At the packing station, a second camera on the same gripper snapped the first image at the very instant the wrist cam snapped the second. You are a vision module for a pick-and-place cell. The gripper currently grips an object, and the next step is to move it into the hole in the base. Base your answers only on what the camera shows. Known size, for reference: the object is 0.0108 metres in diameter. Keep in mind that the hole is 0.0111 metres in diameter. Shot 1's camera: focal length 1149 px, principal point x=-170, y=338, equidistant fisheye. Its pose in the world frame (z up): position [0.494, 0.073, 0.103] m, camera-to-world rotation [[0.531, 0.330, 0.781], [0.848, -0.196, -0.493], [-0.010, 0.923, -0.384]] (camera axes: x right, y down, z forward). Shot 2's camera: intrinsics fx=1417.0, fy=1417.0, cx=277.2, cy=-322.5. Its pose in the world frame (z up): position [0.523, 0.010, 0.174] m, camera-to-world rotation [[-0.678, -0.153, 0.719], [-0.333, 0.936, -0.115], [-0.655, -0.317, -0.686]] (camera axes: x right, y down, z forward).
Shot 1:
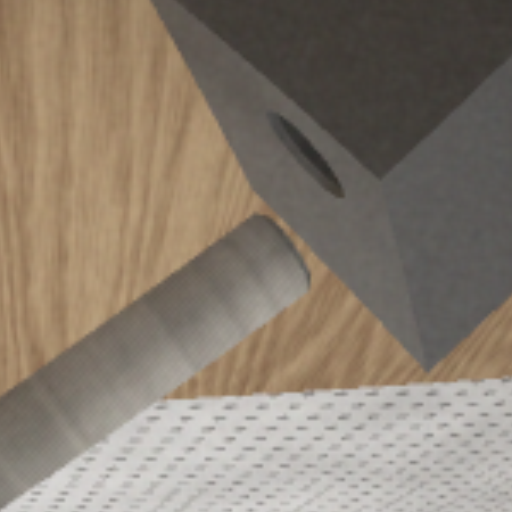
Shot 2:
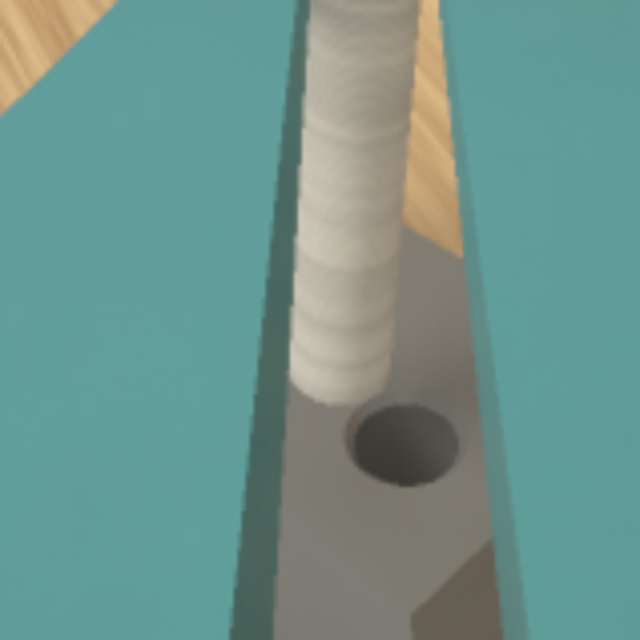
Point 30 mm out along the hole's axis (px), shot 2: x=395, y=189
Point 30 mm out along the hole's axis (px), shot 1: x=108, y=329
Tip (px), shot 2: x=337, y=371
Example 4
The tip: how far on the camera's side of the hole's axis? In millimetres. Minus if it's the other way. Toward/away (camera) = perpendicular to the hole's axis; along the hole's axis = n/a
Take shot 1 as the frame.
-2.1
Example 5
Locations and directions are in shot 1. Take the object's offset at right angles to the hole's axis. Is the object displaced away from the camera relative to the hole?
Yes
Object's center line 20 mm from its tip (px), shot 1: x=147, y=350
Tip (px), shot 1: x=287, y=247
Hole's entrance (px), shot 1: x=305, y=154
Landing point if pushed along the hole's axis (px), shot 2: x=341, y=437
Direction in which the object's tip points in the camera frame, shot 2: [-0.05, 0.96, 0.29]
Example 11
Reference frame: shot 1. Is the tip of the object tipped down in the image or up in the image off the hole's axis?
Down
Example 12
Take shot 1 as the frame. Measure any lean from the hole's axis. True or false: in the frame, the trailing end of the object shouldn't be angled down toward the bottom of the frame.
False
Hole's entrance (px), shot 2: x=405, y=436
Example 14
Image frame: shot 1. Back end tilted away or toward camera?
toward
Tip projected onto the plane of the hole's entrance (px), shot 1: x=340, y=199
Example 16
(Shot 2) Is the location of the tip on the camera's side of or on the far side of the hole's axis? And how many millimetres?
0.1 mm to the far side
